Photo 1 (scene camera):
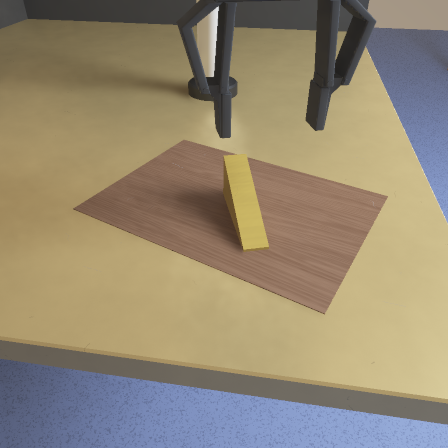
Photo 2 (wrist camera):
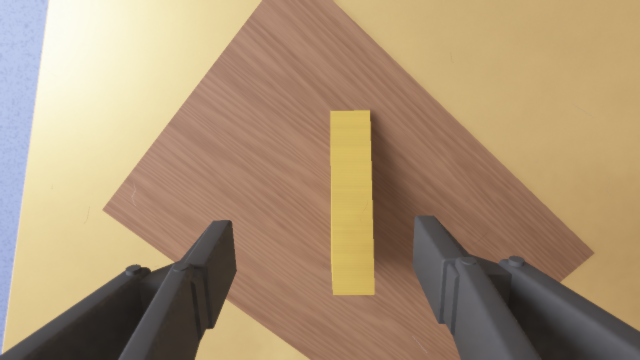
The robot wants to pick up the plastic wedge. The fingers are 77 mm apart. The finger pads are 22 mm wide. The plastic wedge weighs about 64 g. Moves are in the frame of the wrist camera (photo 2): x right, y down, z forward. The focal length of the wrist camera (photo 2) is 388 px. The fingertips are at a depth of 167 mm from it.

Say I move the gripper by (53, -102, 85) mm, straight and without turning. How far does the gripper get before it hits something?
About 136 mm

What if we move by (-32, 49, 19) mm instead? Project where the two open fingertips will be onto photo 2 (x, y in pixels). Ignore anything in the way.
(176, 340) and (336, 337)

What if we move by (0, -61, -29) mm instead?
(216, 88) and (433, 82)

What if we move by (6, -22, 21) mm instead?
(255, 193) and (414, 189)

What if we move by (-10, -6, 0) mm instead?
(212, 232) and (390, 228)

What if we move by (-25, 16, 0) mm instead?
(176, 283) and (354, 279)

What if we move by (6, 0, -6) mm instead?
(245, 249) and (430, 244)

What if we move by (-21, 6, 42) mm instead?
(212, 243) and (354, 240)

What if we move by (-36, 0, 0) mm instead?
(151, 246) and (330, 242)
